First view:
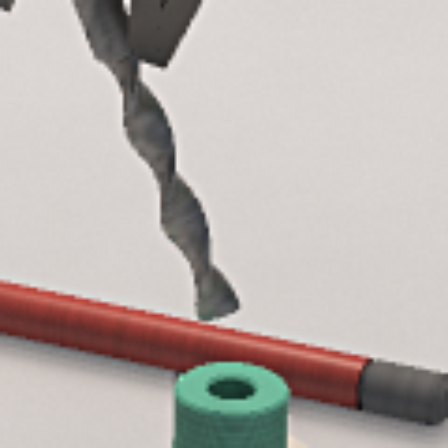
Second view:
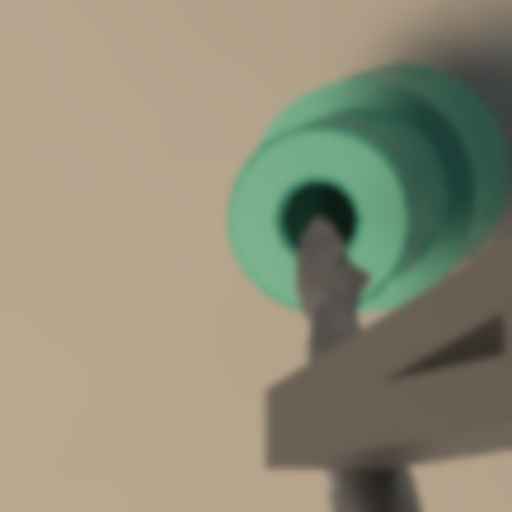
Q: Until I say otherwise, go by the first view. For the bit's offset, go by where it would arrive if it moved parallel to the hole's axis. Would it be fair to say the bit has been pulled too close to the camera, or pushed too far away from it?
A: pulled
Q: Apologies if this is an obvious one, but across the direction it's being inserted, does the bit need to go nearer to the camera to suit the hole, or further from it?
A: further
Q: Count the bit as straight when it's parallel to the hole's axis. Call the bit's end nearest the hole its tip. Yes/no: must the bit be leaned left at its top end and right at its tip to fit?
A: no
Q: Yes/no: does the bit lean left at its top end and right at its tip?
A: yes
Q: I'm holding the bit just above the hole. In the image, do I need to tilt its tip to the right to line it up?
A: No
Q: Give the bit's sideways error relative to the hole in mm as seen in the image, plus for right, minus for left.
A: -1.6 mm
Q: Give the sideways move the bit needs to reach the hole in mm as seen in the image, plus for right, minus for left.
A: +1.6 mm
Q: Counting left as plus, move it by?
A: -1.6 mm
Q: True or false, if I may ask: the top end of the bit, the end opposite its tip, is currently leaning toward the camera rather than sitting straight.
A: True
